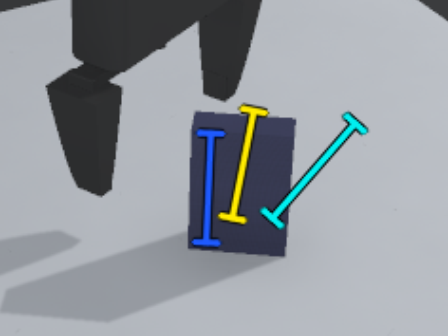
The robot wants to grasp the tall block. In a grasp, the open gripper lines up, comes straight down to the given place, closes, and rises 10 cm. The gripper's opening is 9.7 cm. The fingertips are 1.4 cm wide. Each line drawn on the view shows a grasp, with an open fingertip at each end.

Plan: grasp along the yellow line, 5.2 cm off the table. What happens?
It's held firmly, and lifts cleanly.
